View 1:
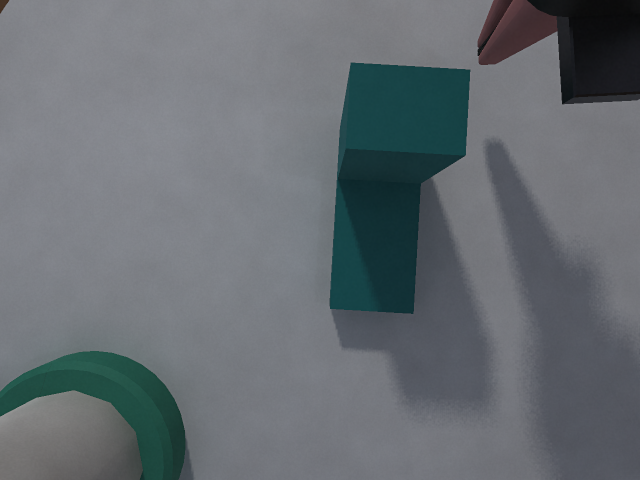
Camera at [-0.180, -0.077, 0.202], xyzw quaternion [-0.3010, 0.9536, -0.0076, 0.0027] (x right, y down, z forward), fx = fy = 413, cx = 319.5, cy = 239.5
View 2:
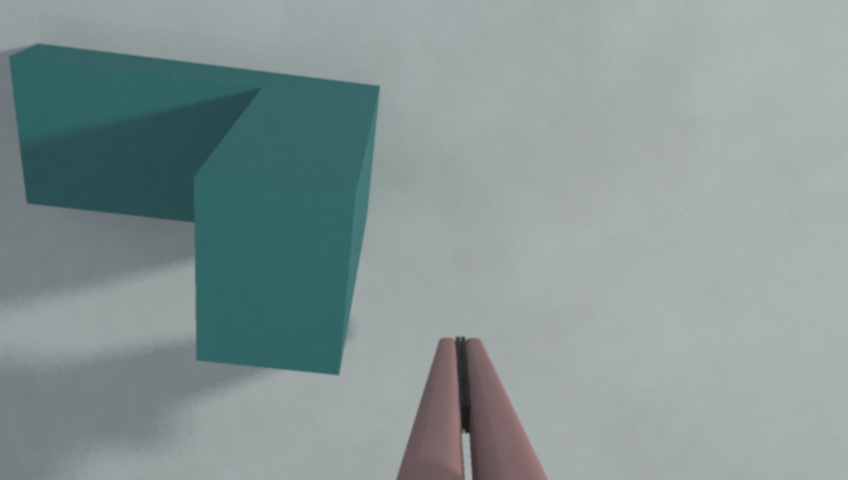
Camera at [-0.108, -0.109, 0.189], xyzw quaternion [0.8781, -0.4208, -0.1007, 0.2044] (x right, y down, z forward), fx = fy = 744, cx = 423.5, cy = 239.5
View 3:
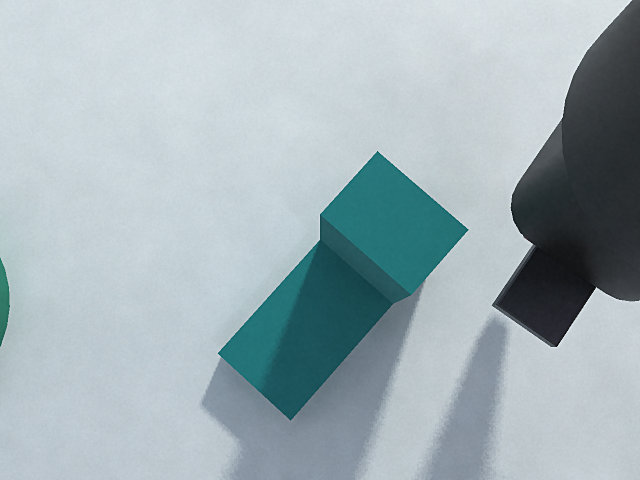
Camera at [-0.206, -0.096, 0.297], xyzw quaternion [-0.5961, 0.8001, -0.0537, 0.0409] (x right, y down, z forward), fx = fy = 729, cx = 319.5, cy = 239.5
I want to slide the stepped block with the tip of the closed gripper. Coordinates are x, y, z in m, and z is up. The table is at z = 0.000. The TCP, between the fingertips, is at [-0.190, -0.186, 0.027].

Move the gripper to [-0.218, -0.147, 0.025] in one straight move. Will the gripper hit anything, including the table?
No
